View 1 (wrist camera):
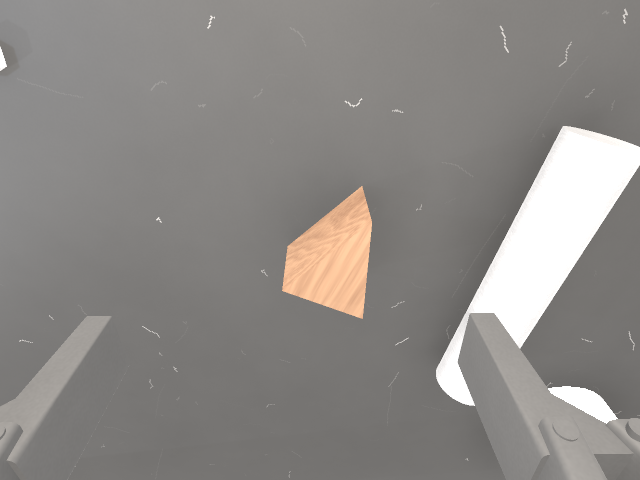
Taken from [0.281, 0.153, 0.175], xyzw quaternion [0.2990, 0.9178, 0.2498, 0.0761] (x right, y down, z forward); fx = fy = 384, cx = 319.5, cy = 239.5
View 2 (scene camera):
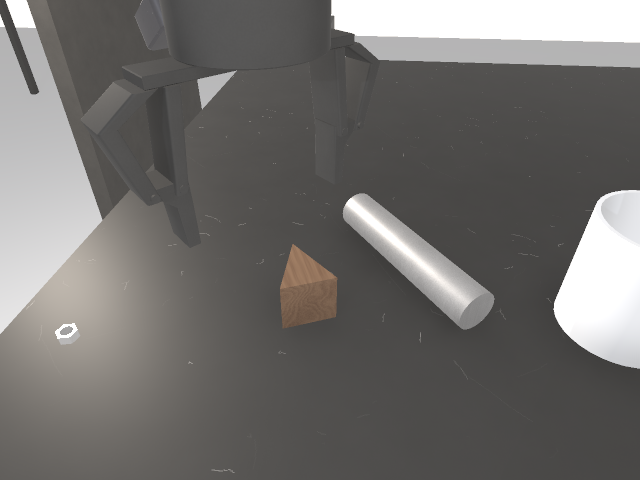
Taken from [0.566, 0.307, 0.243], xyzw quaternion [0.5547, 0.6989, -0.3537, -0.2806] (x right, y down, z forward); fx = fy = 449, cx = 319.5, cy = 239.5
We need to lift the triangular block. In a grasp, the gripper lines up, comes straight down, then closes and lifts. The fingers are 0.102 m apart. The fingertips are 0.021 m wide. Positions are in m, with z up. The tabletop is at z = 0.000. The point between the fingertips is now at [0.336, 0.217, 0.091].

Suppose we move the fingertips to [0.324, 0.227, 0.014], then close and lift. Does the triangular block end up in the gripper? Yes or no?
Yes

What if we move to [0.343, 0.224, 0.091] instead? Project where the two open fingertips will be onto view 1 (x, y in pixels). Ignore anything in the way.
[124, 365] and [451, 362]

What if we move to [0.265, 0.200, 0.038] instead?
[284, 111] and [578, 110]
